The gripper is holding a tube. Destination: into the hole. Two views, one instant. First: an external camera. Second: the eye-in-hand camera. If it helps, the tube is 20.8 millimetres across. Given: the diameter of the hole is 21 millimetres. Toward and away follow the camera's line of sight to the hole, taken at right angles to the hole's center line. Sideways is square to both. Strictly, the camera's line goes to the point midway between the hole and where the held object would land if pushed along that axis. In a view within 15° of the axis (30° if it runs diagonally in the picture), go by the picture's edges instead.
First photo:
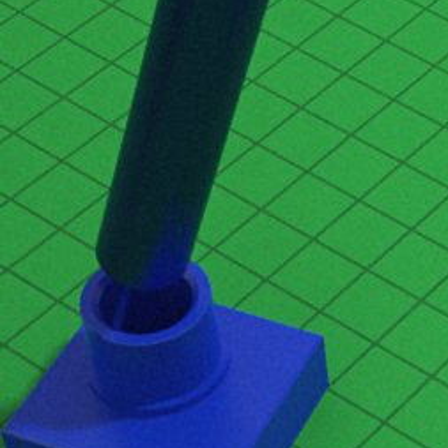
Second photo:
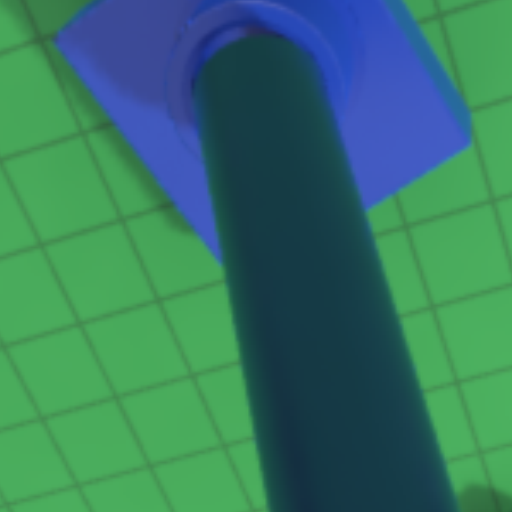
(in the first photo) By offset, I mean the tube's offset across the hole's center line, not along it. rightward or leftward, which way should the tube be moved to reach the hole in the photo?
leftward
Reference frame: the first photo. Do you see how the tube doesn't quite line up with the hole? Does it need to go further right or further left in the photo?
It needs to go further left.
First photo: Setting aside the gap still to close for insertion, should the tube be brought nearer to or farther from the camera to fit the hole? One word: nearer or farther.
nearer
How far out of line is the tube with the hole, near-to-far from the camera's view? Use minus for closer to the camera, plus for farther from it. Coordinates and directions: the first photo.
+3 mm
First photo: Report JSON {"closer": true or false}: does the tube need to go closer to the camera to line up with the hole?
{"closer": true}
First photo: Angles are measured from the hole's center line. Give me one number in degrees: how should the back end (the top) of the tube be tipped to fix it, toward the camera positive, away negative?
-7°
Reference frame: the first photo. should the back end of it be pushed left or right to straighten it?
left
